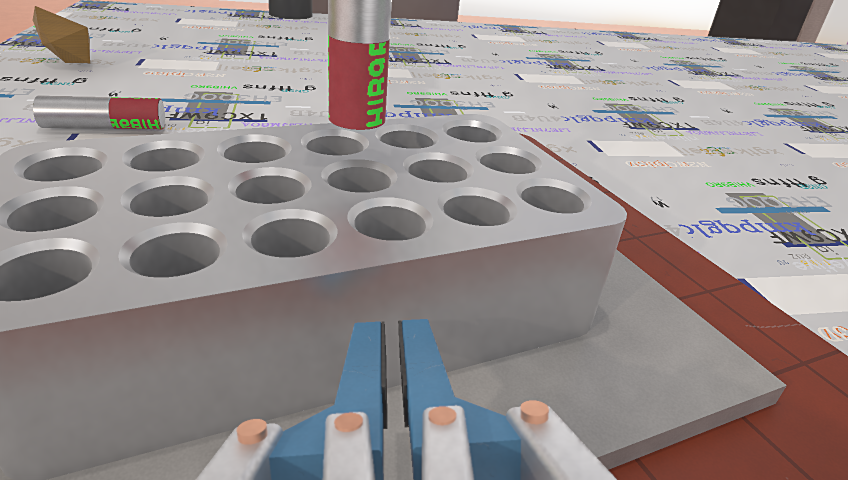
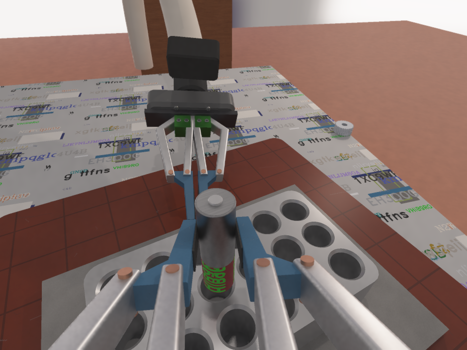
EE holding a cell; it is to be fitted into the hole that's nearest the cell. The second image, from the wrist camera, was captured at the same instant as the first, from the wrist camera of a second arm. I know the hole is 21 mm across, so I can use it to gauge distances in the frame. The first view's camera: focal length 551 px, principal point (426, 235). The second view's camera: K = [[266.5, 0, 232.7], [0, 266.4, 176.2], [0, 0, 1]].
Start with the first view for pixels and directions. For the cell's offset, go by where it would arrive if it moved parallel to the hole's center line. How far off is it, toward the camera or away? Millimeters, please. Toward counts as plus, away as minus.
-5.8 mm
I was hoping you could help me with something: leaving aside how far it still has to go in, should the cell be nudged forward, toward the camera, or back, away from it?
forward
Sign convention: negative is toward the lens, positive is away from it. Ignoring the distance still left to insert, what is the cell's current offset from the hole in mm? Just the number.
5.8
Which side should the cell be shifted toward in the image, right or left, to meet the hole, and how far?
Right, 1.3 mm
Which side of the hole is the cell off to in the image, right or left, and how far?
Left, 1.3 mm
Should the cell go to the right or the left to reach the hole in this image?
The right
